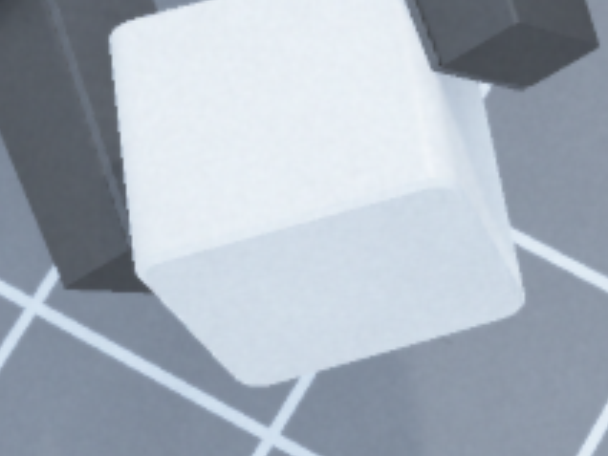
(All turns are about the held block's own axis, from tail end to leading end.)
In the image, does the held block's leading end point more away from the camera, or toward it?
Toward
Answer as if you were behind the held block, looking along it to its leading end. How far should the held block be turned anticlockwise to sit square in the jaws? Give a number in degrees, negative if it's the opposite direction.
-24
